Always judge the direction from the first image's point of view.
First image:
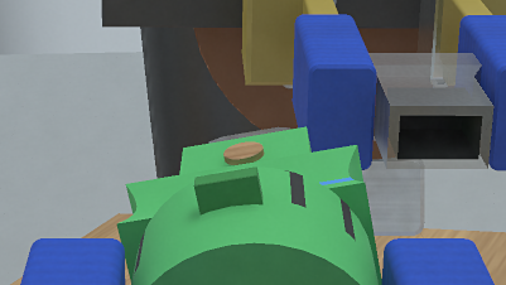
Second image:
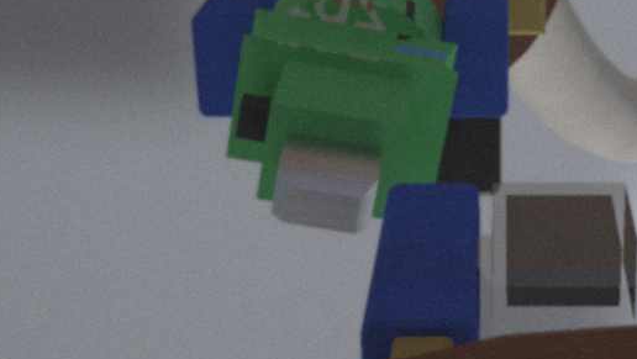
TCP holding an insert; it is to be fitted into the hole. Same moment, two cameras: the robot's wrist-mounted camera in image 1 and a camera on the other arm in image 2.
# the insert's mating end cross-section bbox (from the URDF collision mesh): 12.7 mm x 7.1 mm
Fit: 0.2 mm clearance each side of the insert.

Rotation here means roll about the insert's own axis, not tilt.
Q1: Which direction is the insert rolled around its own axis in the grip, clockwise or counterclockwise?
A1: Counterclockwise
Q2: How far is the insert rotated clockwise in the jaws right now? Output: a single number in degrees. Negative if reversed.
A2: -11.7
